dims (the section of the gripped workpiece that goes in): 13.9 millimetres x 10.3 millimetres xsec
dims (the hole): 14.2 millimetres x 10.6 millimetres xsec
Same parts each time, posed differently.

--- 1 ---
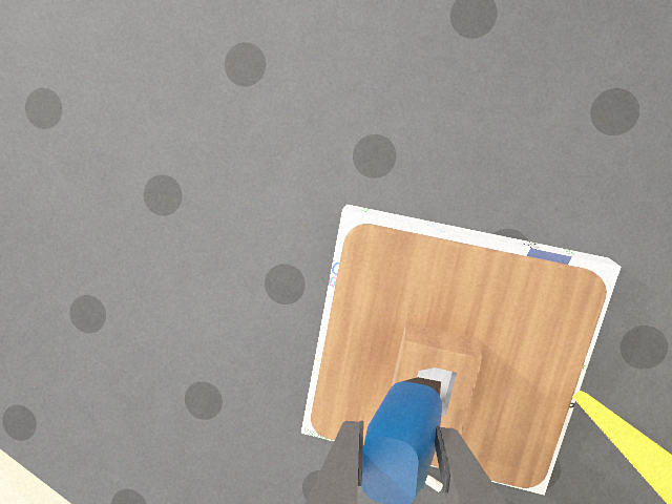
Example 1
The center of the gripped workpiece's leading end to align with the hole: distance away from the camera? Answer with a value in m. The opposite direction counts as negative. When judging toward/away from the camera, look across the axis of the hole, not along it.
0.0028

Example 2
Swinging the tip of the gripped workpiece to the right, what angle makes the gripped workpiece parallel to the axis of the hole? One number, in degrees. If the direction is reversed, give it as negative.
-11

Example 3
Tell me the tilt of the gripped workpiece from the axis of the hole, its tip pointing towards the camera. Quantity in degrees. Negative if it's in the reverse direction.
-4

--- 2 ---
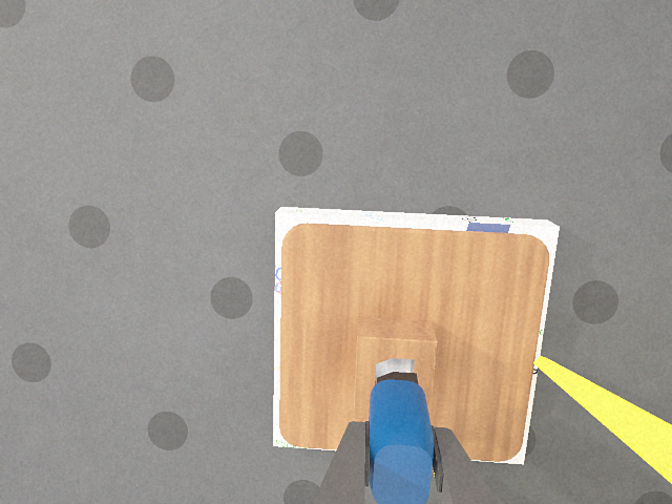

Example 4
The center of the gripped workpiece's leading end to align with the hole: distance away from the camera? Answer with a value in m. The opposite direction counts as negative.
0.0001

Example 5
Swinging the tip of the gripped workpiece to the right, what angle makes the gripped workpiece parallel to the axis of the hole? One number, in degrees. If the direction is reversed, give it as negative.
0

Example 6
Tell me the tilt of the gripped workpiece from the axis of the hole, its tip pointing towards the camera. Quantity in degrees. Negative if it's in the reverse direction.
0

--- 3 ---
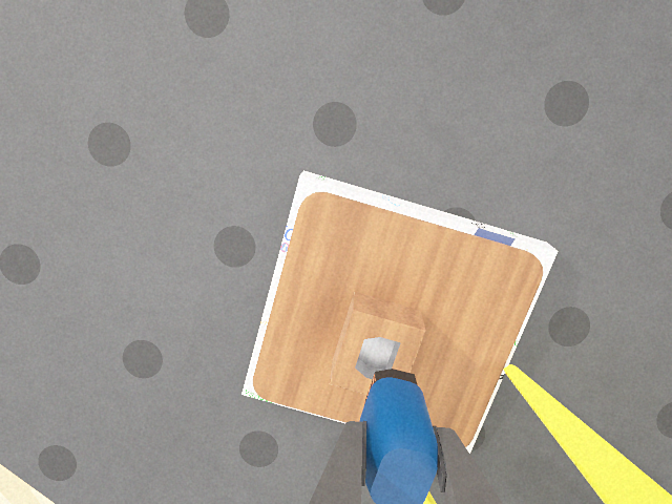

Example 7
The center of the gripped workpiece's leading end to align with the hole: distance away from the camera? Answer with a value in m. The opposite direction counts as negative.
-0.0009

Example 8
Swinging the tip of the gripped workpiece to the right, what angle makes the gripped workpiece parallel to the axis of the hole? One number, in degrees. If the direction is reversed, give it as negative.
3

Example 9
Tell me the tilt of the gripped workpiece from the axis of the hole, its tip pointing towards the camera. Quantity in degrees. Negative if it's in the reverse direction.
1

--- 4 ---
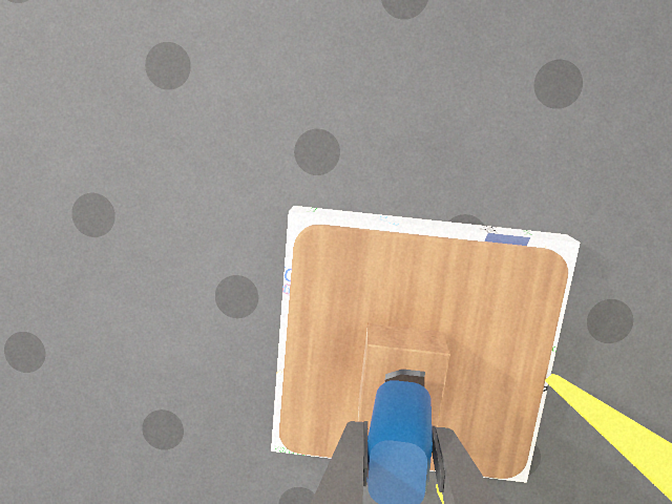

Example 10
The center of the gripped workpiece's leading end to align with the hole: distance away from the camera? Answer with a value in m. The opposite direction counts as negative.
0.0000

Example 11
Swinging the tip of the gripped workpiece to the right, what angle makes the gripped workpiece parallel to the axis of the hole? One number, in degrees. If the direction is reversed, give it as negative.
-5

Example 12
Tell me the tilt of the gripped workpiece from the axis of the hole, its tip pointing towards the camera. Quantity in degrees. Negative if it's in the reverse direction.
-3

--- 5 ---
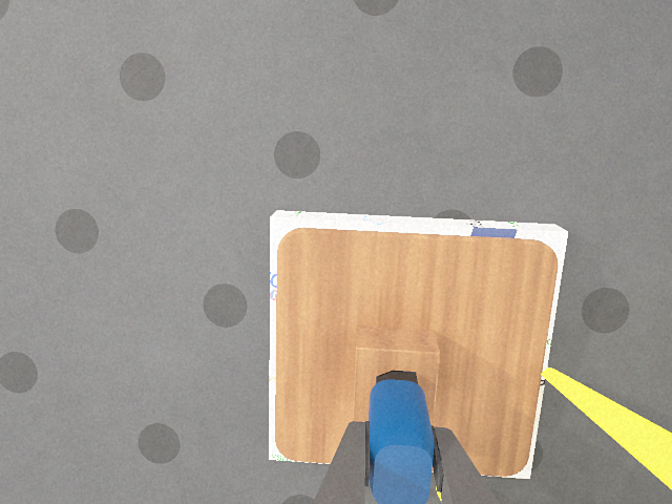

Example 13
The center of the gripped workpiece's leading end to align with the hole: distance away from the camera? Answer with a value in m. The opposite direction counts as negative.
0.0000

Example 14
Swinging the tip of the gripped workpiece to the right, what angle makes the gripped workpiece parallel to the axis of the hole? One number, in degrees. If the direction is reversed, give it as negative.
0

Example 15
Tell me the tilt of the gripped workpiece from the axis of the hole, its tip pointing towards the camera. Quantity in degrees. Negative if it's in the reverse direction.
0

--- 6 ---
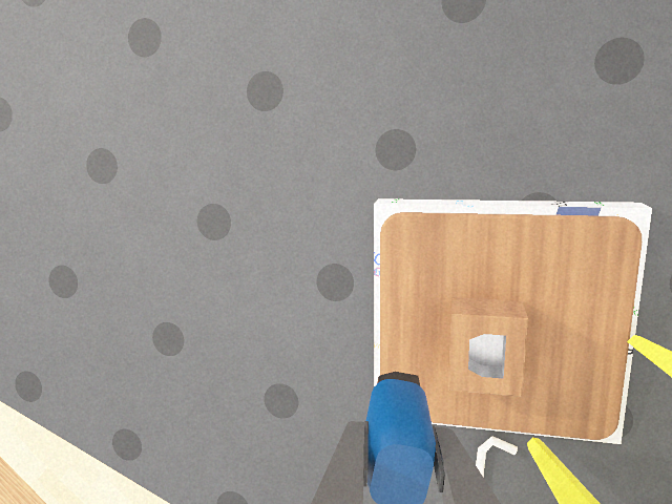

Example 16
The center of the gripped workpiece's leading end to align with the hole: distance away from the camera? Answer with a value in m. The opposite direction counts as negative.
-0.0018

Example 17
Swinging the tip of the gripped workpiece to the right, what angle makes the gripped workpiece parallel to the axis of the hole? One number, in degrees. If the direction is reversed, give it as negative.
9

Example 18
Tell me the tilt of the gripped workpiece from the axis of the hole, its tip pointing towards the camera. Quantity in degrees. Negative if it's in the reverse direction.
0

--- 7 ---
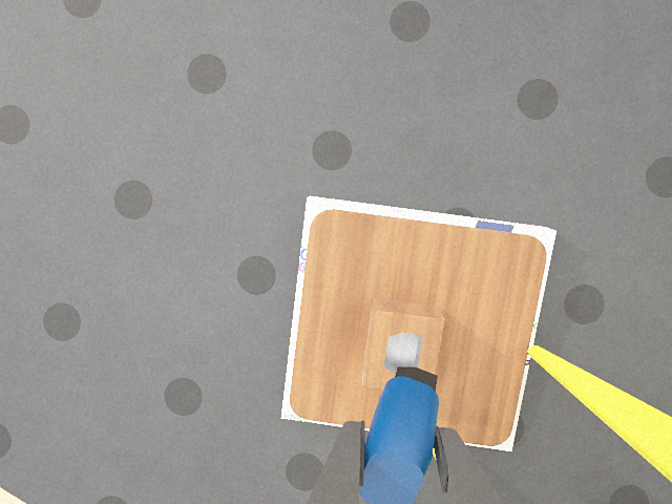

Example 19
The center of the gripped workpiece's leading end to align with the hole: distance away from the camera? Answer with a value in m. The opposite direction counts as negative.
0.0000

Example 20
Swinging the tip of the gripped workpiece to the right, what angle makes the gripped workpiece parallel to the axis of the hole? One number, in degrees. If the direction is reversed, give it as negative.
-14

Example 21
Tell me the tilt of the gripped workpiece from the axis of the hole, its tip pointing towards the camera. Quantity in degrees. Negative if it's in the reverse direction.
9

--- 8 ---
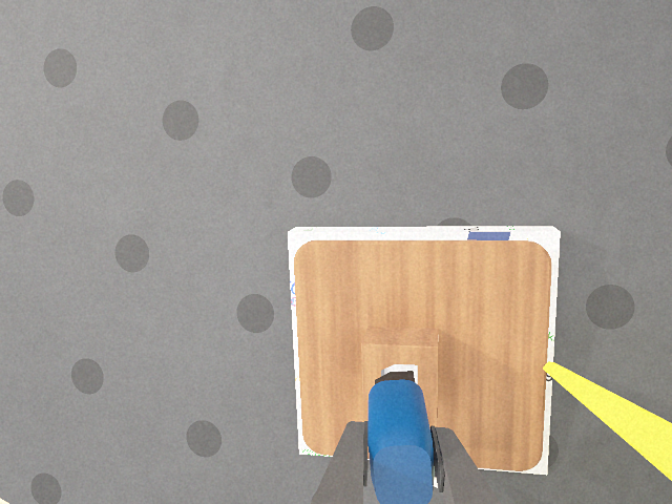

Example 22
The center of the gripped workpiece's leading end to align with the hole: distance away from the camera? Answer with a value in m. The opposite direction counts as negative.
0.0041

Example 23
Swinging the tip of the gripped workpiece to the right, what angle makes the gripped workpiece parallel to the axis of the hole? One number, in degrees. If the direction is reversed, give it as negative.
8

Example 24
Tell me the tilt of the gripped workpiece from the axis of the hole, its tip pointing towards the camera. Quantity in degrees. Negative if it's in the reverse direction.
2
